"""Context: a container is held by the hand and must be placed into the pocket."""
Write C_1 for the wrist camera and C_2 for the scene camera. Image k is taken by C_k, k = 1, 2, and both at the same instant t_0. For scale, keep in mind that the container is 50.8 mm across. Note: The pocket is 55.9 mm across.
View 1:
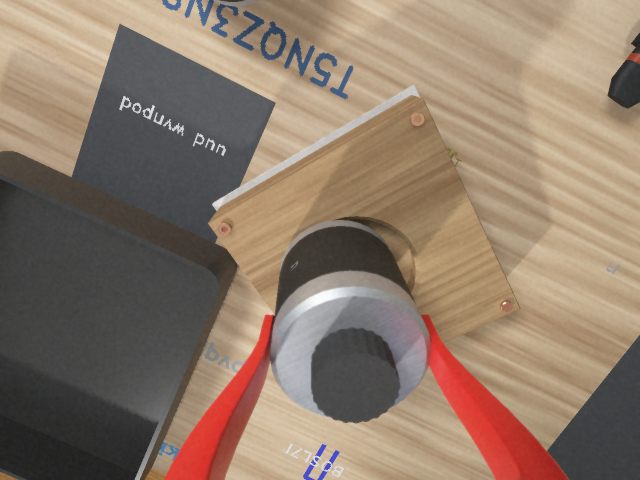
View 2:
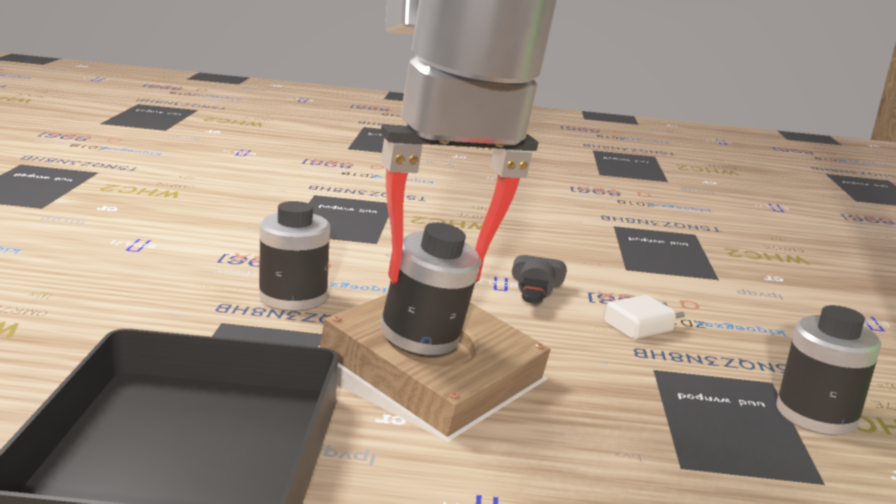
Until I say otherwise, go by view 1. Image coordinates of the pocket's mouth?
[354, 278]

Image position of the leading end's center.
[337, 272]

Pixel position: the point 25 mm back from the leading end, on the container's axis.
[342, 301]

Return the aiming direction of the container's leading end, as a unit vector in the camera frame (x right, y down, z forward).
[-0.04, -0.38, 0.92]

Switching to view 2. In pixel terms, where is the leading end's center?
[419, 334]

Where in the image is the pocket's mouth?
[432, 338]

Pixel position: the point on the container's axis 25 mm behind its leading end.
[427, 300]

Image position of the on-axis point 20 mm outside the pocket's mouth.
[438, 311]

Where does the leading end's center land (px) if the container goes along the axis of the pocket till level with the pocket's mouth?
[418, 335]

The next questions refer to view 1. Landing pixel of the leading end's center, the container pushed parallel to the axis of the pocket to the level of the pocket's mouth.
[337, 270]

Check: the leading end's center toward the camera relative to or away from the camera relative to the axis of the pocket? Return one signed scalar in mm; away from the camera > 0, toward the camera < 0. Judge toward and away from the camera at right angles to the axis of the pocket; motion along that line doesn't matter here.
-4.9

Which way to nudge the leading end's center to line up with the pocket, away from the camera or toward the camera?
away

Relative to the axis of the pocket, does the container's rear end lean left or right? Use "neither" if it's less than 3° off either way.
neither

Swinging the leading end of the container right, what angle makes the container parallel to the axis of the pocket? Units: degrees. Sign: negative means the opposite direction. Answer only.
2

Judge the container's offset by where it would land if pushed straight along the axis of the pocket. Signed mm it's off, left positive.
7.3 mm

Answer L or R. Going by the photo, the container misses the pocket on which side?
L
